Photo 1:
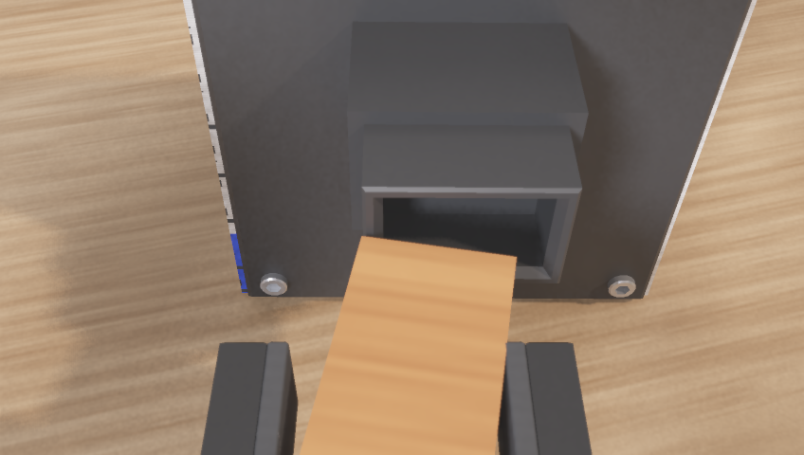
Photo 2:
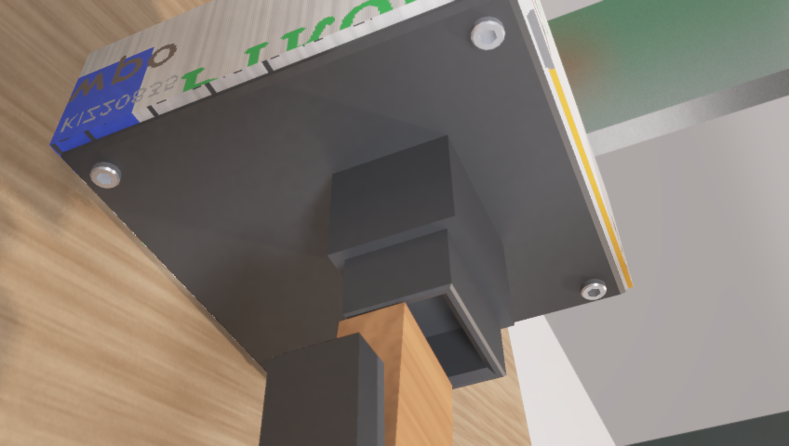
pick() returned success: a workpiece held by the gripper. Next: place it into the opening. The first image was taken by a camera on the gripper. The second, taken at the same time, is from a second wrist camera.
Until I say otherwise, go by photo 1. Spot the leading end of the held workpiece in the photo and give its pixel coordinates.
(437, 270)
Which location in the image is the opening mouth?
(466, 240)
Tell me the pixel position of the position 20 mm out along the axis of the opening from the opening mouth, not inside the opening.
(478, 386)
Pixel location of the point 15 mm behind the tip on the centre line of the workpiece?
(417, 374)
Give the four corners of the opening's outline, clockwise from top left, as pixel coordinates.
(383, 204), (558, 205), (543, 273), (383, 272)
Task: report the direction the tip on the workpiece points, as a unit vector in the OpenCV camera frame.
[0.18, -0.72, 0.68]
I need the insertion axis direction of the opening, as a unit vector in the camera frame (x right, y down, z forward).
[0.00, -0.73, 0.68]
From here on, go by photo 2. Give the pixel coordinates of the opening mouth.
(428, 348)
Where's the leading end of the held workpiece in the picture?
(397, 351)
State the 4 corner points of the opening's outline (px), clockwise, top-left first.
(364, 321), (441, 299), (487, 373), (416, 391)
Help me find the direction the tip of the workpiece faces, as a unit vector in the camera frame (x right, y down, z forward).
[0.06, -0.58, 0.81]
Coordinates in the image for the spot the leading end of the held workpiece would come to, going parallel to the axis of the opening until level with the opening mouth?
(397, 342)
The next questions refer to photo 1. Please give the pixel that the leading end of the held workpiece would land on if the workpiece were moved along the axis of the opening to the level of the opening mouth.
(437, 260)
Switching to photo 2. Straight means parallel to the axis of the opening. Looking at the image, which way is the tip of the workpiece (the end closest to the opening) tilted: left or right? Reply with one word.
right
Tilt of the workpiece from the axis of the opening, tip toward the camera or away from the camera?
Away
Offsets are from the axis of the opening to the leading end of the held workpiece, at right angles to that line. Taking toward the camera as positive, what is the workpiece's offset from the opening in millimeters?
2 mm
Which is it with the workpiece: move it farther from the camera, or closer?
Move it farther from the camera, 2 mm.
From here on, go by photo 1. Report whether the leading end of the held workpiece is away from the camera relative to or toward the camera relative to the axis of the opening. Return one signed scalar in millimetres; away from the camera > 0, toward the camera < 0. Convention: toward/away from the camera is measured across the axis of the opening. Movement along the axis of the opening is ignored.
3
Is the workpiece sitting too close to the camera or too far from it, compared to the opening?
Too far
